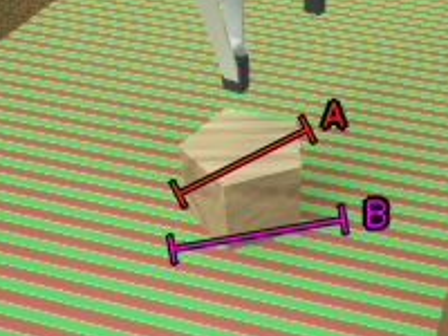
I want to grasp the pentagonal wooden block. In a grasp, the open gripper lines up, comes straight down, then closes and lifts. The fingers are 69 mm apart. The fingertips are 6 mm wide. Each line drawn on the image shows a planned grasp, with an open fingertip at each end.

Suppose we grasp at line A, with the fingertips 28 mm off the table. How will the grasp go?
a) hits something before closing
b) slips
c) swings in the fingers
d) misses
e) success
e
